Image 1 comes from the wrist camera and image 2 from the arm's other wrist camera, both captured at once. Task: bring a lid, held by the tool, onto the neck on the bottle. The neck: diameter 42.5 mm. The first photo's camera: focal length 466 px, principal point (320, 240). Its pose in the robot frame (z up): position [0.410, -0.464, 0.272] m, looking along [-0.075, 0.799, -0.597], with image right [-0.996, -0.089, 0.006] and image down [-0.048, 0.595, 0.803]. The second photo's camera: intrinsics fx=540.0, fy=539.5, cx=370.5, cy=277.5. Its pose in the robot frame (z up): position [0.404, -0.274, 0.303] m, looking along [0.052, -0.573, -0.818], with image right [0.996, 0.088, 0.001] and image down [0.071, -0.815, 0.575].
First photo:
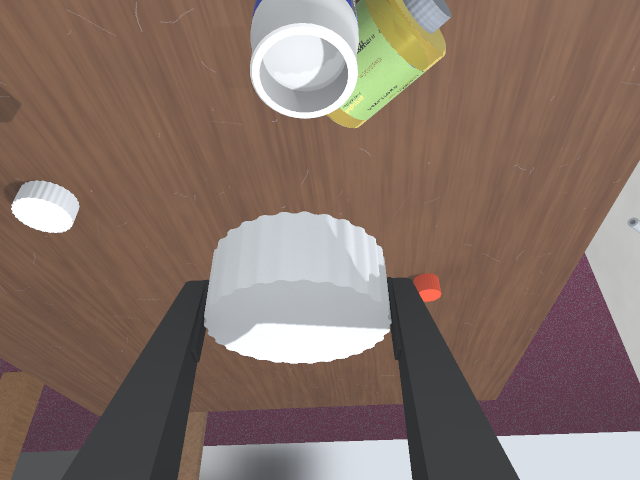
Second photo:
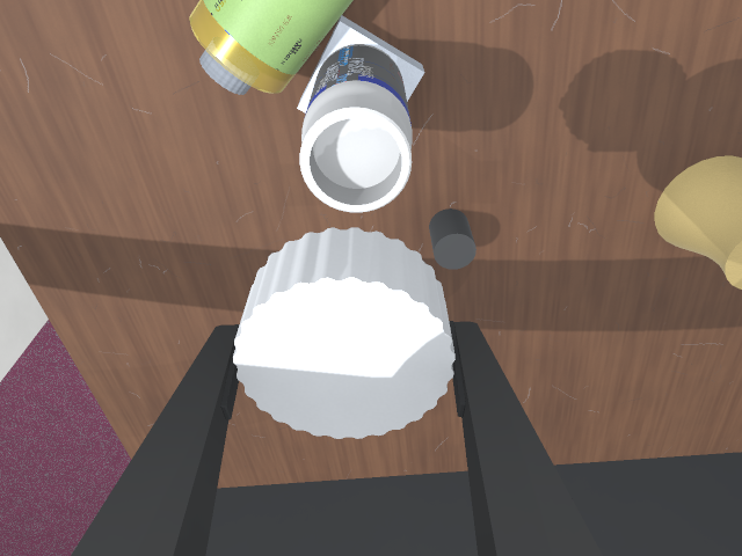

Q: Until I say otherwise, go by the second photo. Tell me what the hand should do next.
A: It's lined up and straight, so guide it straight on.
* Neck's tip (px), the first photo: (303, 76)
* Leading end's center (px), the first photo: (299, 265)
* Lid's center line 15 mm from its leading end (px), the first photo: (298, 314)
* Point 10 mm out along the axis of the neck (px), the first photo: (303, 92)
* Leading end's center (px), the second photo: (347, 312)
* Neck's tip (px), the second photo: (355, 163)
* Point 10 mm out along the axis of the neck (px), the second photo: (355, 175)
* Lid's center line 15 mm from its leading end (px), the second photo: (345, 354)
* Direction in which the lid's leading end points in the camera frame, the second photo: [0.00, -0.57, 0.82]
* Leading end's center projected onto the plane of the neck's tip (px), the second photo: (355, 164)
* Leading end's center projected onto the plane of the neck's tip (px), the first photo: (303, 76)

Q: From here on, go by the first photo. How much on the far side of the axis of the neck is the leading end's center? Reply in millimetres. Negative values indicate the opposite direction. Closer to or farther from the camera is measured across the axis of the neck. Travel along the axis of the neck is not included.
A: -0.1
